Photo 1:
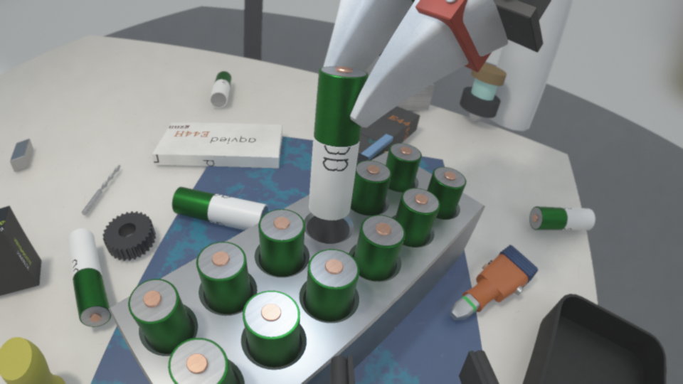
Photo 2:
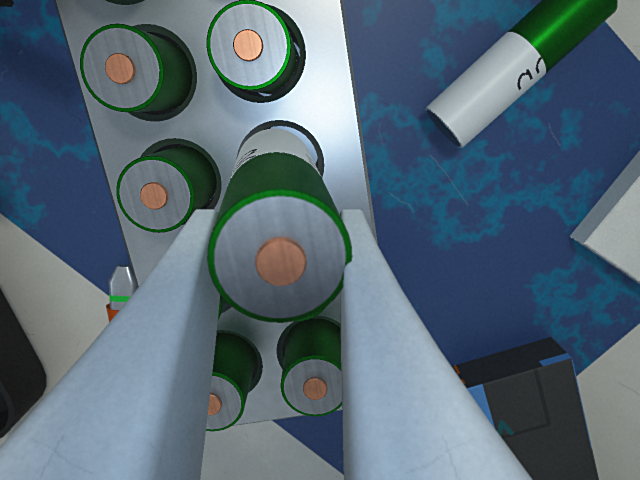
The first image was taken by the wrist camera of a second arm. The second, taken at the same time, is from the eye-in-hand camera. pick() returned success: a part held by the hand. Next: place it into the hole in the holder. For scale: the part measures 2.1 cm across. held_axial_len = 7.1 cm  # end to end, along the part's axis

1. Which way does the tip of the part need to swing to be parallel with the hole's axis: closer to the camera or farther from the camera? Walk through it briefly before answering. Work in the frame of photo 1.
If it were straight, the part would be seen about 48° from end-on
It's seen about 55° from end-on
Its tail end leans 55 - 48 = 7° farther from the camera, so its tip points closer to the camera
So: Farther

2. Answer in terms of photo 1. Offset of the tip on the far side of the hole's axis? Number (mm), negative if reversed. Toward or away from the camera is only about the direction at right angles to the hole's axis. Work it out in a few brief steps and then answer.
Tip at (329, 208), hole at (328, 225)
Gap along the axis ≈ 13.3 mm
Pushed straight in, it lands at (327, 226)
Its miss has a component of 1.6 px closer to the camera
Scale that way ≈ 1.31 px/mm
Offset = 1.6 / 1.31 = 1.2 mm
So: -1.2

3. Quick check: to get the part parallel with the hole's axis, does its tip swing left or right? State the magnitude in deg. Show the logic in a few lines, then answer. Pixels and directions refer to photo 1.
Tip at (329, 208)
50 mm back along its center line: (339, 115)
If it were straight, that would be at (339, 120)
The difference has a component of 1.6 px left
At about 2.32 px/mm, that's 1.6 / 2.32 = 0.7 mm
Its tail end leans asin(0.7 / 50) = 1° that way, so its tip points right
So: Left, 1°
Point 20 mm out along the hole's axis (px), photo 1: (332, 197)
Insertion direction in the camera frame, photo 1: [-0.11, 0.77, 0.63]
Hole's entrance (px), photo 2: (280, 165)
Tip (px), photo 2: (274, 166)
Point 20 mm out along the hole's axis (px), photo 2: (274, 174)
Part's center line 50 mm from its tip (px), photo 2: (278, 219)
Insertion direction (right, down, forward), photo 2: [0.00, -0.27, 0.96]
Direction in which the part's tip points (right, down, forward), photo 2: [-0.10, -0.34, 0.94]
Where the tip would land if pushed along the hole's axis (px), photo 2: (278, 161)

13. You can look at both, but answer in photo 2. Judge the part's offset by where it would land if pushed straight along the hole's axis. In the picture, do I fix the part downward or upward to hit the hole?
Fix it downward in the picture.

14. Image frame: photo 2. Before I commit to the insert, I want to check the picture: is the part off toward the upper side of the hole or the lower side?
It's off toward the upper side in the picture.
